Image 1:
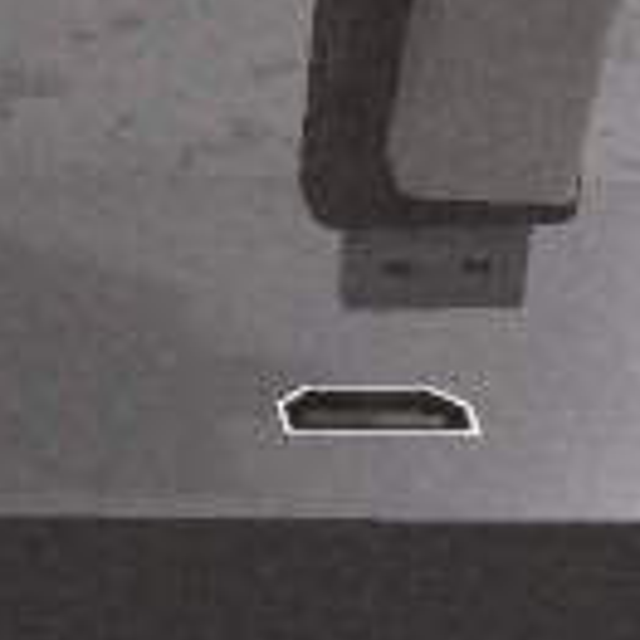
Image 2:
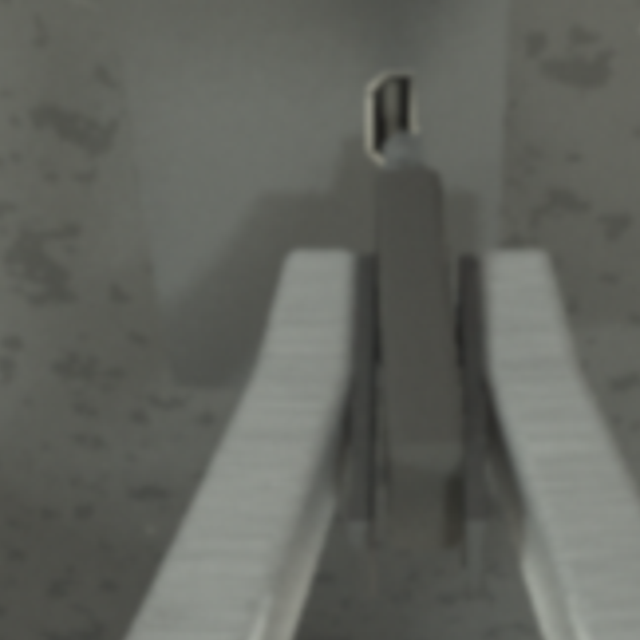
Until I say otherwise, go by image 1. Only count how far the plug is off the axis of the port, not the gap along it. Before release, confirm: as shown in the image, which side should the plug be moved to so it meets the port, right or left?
Left
